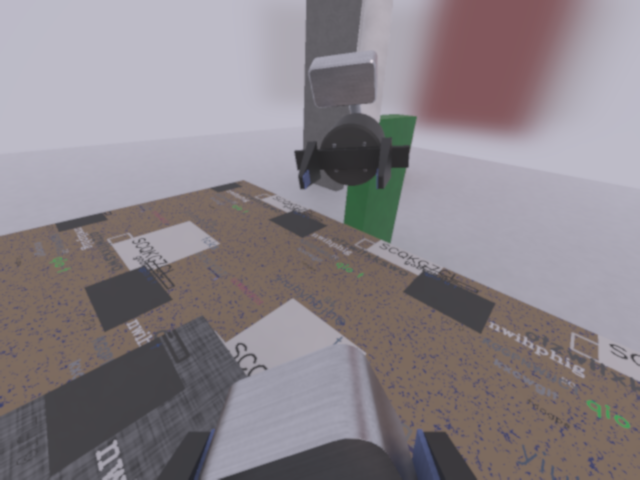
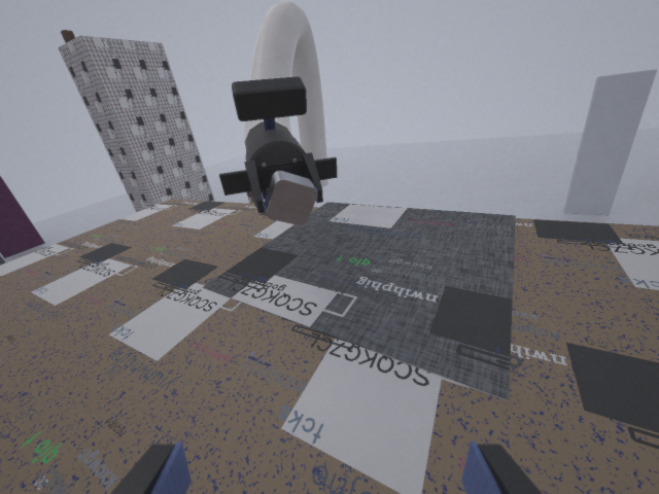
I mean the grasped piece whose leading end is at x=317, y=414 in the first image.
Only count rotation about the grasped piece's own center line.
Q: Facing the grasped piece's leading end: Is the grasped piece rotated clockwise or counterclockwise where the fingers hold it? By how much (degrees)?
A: 26° clockwise
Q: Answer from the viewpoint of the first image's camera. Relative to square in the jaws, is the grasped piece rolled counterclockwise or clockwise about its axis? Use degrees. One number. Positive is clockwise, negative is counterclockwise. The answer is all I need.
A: -26
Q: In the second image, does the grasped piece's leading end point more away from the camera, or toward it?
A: toward
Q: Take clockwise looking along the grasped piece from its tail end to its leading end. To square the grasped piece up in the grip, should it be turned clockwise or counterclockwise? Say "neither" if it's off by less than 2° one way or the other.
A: clockwise
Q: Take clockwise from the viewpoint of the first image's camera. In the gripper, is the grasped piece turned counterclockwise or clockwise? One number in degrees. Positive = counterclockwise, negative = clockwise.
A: 26
